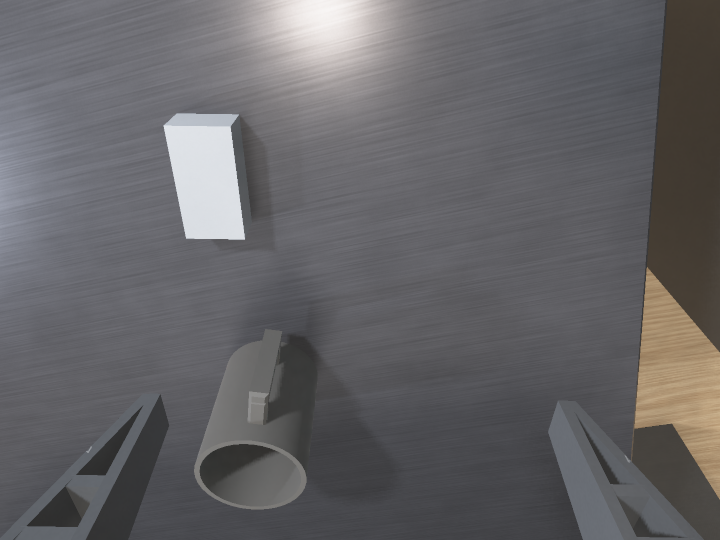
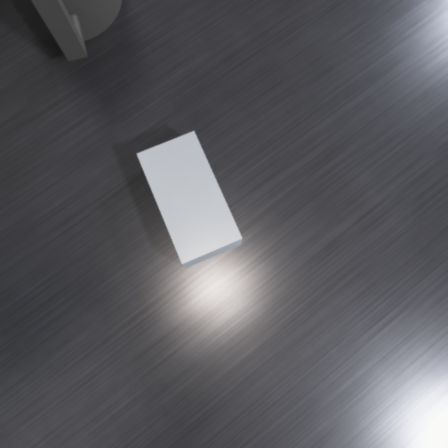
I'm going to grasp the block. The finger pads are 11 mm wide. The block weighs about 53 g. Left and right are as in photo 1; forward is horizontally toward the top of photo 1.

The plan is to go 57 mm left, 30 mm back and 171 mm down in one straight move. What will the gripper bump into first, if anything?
Nothing
